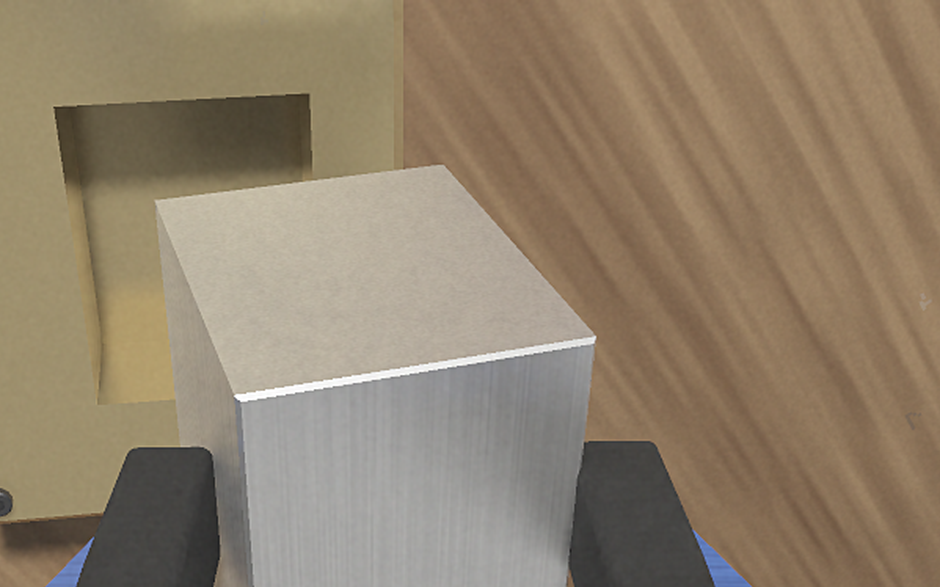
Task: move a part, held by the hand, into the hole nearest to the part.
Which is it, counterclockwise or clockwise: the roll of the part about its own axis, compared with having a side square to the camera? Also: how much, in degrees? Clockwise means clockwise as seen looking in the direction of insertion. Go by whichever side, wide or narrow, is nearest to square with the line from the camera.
Clockwise, 22 degrees
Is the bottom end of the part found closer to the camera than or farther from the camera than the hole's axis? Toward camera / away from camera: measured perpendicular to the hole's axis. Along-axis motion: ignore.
Closer
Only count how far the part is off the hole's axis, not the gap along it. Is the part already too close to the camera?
Yes
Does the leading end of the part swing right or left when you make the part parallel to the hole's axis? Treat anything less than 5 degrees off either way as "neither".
Right
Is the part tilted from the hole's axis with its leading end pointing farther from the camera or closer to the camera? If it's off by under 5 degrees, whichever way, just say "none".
none
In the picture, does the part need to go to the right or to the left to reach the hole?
It needs to go to the left.
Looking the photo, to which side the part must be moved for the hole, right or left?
Left
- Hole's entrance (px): [197, 258]
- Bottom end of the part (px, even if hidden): [307, 355]
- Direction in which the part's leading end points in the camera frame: [-0.29, -0.56, 0.78]
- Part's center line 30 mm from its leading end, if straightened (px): [336, 499]
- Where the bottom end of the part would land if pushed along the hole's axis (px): [281, 224]
